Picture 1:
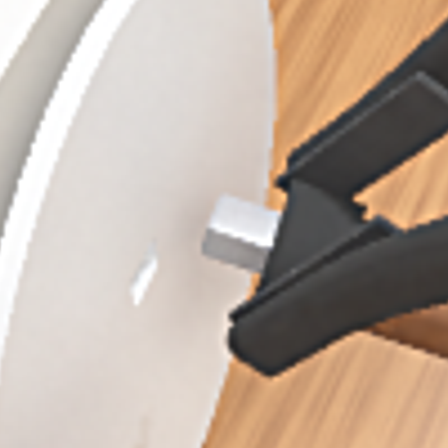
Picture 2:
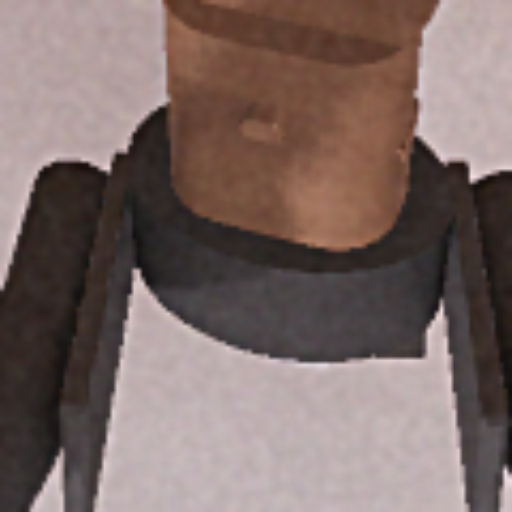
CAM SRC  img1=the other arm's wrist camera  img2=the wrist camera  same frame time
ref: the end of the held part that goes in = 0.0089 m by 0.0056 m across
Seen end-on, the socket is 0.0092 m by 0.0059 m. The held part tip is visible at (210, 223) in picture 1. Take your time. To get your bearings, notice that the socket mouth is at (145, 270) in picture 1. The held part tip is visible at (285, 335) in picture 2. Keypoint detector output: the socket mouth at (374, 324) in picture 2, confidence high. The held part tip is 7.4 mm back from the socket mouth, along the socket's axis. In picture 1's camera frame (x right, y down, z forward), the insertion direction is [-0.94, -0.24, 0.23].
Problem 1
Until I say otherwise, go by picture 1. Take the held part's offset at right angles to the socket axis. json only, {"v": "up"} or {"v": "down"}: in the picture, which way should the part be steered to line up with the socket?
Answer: {"v": "down"}
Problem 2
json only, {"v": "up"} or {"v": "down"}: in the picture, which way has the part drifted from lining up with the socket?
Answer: {"v": "up"}
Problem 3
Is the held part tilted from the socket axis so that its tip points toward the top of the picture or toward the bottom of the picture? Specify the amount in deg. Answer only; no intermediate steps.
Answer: 5° up
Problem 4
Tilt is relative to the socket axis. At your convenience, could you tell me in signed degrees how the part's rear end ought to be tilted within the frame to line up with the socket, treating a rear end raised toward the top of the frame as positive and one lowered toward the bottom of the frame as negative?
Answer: +5°
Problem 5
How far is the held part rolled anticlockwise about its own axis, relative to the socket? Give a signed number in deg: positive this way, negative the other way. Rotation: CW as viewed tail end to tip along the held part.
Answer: -16
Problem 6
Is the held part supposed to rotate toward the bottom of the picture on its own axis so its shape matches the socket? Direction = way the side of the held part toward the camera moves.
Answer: Yes
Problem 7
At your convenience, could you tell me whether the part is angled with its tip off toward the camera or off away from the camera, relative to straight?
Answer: Toward
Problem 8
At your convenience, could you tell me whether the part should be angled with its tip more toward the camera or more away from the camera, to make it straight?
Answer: Away
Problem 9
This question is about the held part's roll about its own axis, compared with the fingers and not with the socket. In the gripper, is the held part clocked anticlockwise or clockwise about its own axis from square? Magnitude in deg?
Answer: 16° clockwise
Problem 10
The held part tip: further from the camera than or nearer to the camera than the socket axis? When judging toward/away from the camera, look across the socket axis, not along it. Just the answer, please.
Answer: Further
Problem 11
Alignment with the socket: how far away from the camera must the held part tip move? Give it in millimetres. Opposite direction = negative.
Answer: -1.4
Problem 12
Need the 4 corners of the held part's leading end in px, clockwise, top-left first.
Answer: (220, 194), (212, 220), (200, 251), (207, 225)
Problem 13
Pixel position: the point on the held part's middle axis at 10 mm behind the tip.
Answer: (275, 245)
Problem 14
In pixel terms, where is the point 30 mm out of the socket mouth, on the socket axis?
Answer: (342, 320)
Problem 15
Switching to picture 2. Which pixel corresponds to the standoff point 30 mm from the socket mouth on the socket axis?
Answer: (426, 180)
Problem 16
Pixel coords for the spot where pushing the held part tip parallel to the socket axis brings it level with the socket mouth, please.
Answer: (278, 364)
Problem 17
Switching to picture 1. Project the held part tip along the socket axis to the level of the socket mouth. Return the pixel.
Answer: (162, 211)
